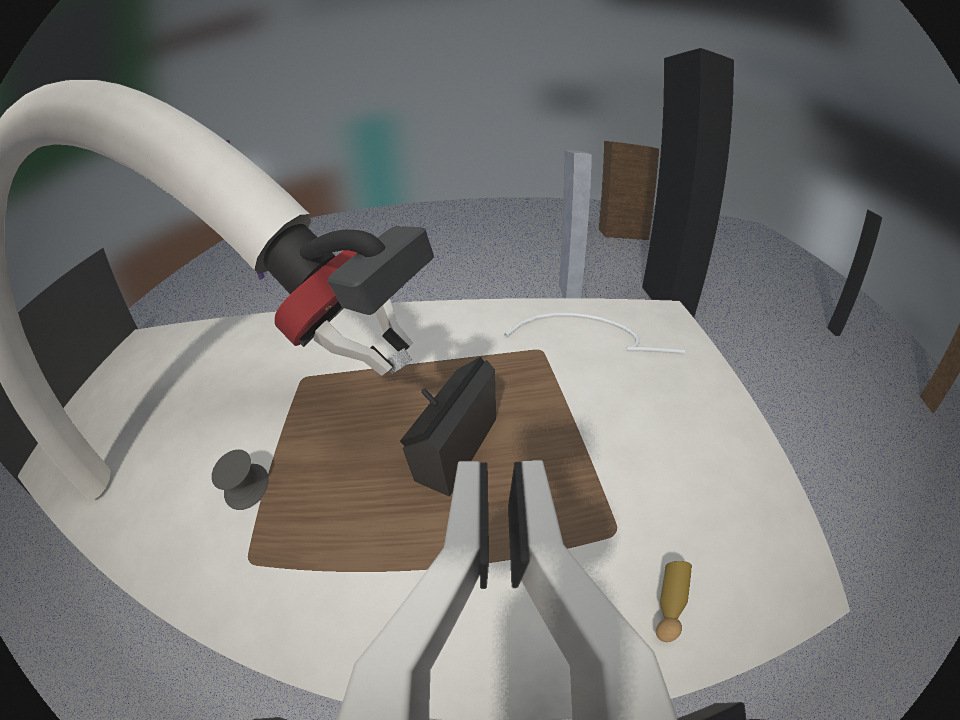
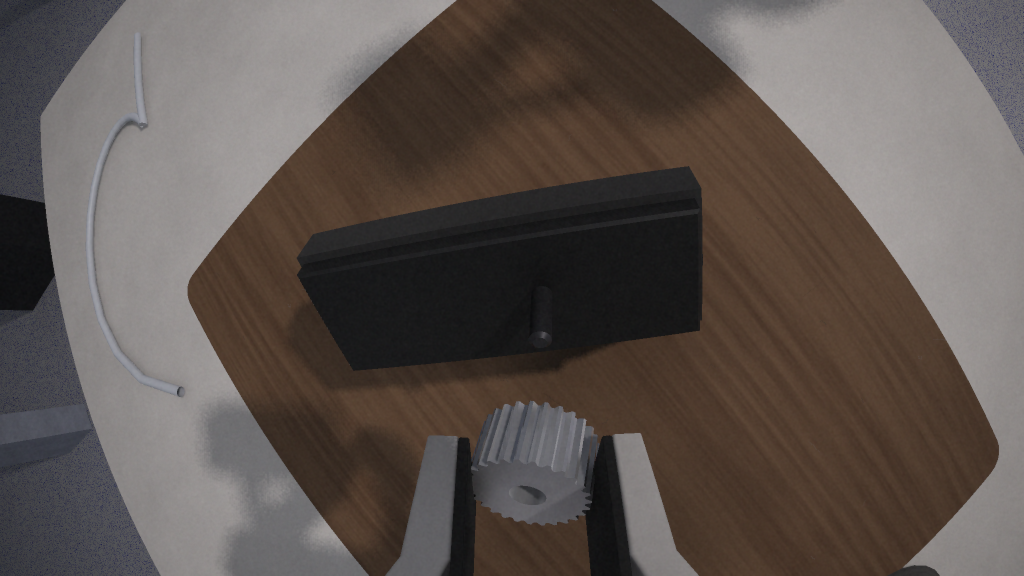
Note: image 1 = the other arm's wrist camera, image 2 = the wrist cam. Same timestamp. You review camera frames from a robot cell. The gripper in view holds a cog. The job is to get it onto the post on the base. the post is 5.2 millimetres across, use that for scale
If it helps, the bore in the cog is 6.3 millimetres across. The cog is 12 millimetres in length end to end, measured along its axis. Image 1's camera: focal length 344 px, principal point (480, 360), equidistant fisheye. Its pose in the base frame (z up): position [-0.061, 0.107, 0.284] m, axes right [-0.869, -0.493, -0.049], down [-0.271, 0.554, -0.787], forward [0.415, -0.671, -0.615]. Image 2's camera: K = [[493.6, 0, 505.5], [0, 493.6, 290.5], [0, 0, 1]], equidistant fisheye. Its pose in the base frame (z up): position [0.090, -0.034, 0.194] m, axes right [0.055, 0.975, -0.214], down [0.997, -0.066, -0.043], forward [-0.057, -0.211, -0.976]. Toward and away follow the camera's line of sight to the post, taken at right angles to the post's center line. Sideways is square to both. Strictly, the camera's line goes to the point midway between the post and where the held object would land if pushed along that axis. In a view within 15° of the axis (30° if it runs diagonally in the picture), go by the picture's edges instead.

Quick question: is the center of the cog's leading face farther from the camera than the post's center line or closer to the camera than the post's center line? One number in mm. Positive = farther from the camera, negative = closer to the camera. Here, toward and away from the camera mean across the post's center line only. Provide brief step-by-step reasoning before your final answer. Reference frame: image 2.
Image 2: leading end at (540, 439), post at (540, 343)
Image 1: leading end at (401, 366), post at (422, 389)
Let g be the gap along the axis, d the offset away from image 2's camera, and s the offset to the right in image 2
s ≈ 0.8 mm
In image 2 it looks 17.4 mm out along the axis: 0.7 g + 0.71 d = 17.4
In image 1 it looks 26.0 mm out along the axis: 0.98 g + 0.16 d - 0.07 s = 26.0
Solving: g = 26.9 mm, d = -2.0 mm
=> -2.0
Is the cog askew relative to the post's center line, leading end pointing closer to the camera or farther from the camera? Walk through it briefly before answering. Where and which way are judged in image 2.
If it were straight, the cog would be seen about 56° from end-on
It's seen about 54° from end-on
Its back end leans 56 - 54 = 2° closer to the camera, so its leading end points farther from the camera
=> farther
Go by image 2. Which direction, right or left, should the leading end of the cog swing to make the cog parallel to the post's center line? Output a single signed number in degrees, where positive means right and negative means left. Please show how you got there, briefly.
Leading end at (540, 439)
10 mm back along its center line: (529, 486)
If it were straight, that would be at (538, 488)
The difference has a component of 8.7 px left
At about 6.03 px/mm, that's 8.7 / 6.03 = 1.4 mm
Its back end leans asin(1.4 / 10) = 8° that way, so its leading end points right
=> -8
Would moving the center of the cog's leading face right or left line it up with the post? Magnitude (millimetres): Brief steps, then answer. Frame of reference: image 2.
Leading end at (540, 439), post at (540, 343)
Gap along the axis ≈ 26.8 mm
Pushed straight on, it lands at (544, 336)
Its miss has a component of 3.7 px right
Scale that way ≈ 4.6 px/mm
Offset = 3.7 / 4.6 = 0.8 mm
=> left, 0.8 mm
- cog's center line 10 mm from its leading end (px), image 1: (395, 356)
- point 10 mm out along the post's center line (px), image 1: (414, 381)
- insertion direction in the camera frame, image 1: [0.63, 0.74, 0.22]
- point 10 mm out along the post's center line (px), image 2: (538, 377)
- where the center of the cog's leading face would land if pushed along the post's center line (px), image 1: (422, 390)
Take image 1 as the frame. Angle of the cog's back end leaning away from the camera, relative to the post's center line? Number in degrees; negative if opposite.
1
